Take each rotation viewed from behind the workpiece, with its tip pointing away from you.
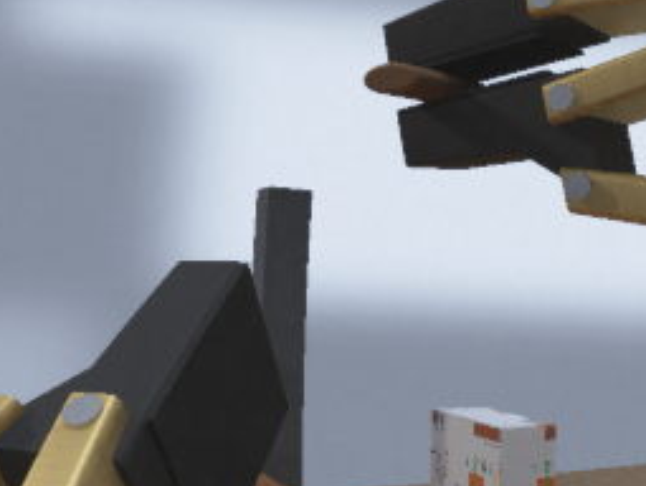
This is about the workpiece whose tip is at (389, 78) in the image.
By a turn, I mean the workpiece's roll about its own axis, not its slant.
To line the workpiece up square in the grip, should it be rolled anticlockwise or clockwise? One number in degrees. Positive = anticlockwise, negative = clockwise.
-12.7
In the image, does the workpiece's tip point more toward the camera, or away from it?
toward
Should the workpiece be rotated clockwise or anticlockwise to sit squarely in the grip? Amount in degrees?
clockwise, 12.7 degrees
